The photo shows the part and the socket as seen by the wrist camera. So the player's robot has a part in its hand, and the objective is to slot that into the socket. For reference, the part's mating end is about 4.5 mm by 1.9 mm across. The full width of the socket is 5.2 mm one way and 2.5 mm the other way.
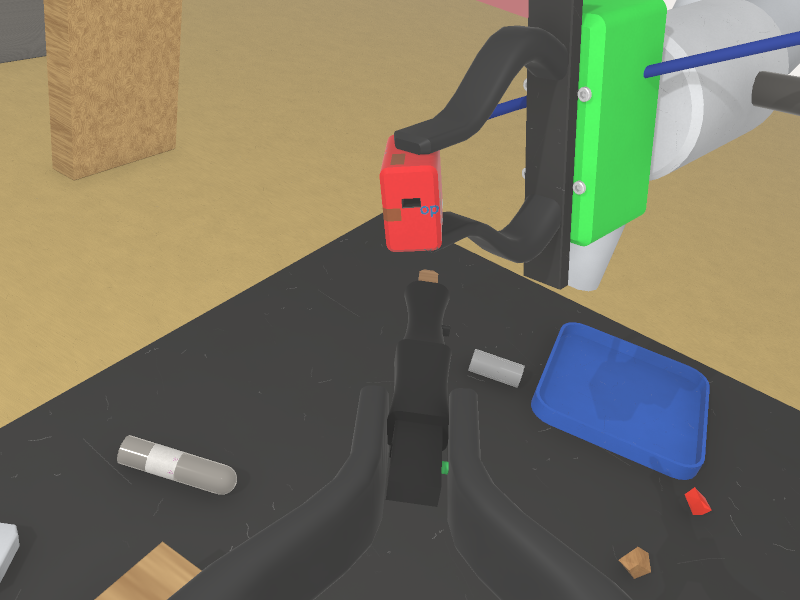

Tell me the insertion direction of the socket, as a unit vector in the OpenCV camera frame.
[0.06, -0.51, 0.86]
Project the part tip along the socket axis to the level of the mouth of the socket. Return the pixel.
(432, 201)
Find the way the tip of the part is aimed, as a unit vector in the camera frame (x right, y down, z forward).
[0.07, -0.49, 0.87]
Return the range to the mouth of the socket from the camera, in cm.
22.1 cm
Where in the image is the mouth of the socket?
(411, 203)
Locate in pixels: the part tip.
(428, 271)
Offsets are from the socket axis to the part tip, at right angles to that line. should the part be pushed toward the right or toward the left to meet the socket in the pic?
toward the left
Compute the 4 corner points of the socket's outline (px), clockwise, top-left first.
(402, 199), (419, 198), (420, 206), (402, 207)
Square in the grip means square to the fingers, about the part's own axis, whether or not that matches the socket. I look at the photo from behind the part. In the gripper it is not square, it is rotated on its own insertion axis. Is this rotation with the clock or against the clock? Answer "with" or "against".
with
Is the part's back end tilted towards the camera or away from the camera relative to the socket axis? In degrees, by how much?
Towards, 1 degree
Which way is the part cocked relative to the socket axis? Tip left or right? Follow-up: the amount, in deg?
0 degrees
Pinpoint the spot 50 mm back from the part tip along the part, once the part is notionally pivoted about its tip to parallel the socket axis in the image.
(421, 400)
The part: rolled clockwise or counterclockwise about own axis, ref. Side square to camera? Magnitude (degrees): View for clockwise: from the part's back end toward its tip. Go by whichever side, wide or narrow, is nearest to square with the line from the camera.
Clockwise, 5 degrees
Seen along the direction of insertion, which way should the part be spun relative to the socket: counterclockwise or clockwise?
It should be spun counterclockwise.
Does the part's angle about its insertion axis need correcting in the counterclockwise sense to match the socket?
Yes.
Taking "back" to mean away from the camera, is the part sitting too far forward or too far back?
too far forward
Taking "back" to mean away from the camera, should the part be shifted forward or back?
back
